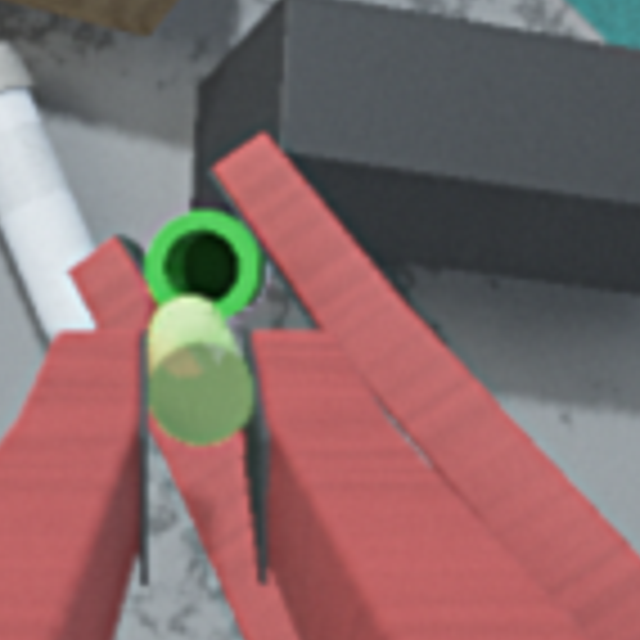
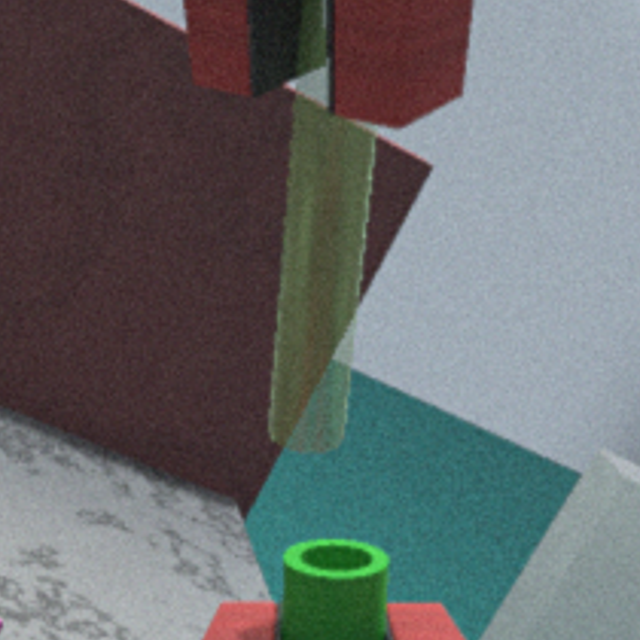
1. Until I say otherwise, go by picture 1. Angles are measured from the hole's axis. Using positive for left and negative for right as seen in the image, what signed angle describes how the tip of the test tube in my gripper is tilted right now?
5.9°
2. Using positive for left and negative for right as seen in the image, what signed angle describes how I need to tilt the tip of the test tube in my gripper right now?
-5.9°
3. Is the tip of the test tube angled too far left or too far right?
Too far left
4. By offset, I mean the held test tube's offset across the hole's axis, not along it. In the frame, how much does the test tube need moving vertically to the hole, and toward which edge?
6.9 mm, toward the top edge
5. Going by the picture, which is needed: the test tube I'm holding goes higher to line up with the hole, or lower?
higher
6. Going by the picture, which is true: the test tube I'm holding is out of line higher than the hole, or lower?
lower
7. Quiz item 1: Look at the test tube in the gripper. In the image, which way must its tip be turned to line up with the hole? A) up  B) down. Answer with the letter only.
B
